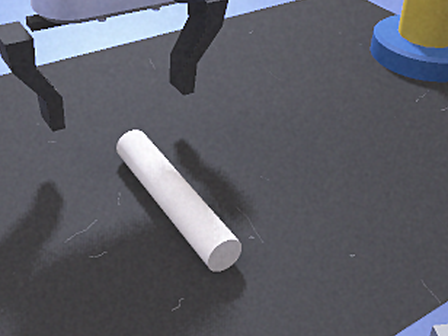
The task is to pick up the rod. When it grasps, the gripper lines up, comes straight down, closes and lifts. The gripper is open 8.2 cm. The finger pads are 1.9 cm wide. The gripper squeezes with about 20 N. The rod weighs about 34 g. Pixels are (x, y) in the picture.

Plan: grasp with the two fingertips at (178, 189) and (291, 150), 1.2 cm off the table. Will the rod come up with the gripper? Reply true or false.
false
